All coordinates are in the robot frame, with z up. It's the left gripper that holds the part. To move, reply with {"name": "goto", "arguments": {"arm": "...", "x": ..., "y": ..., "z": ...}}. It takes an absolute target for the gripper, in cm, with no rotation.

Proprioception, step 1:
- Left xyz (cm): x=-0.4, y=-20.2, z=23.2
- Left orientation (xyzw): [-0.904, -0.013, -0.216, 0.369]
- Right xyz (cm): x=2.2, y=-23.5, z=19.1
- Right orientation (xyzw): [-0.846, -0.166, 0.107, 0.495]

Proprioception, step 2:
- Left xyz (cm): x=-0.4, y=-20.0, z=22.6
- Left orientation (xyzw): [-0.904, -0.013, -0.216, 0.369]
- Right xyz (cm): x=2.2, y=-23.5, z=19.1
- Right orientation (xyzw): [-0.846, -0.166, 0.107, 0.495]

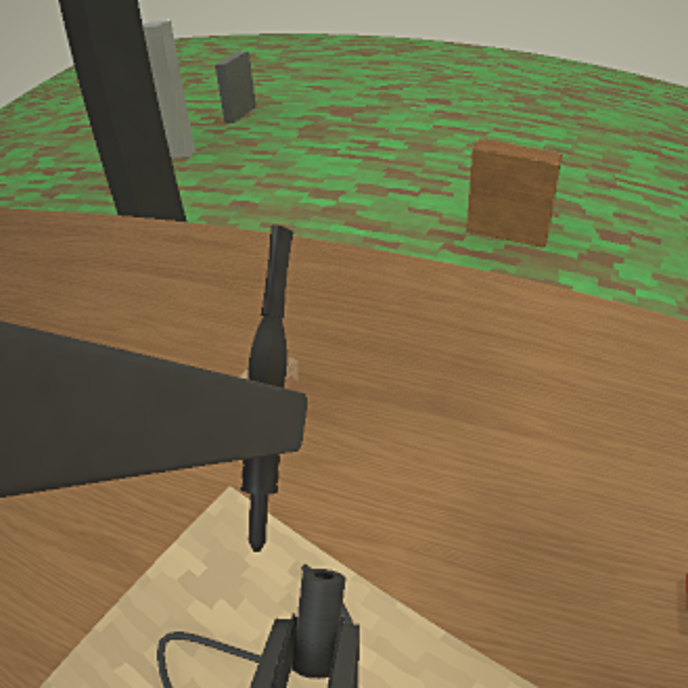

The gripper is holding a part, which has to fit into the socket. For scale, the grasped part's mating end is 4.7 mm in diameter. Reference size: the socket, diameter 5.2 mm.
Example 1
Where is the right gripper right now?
x=2.2, y=-23.5, z=19.1

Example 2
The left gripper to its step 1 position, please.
{"name": "goto", "arguments": {"arm": "left", "x": -0.4, "y": -20.2, "z": 23.2}}

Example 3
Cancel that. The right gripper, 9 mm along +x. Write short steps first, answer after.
Now at x=2.2, y=-23.5, z=19.1
Move by x=0.9, y=0.0, z=0.0
x: 2.2 + 0.9 = 3.1
y: -23.5 + 0.0 = -23.5
z: 19.1 + 0.0 = 19.1
Final answer: {"name": "goto", "arguments": {"arm": "right", "x": 3.1, "y": -23.5, "z": 19.1}}

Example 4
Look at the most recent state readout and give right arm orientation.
[-0.846, -0.166, 0.107, 0.495]
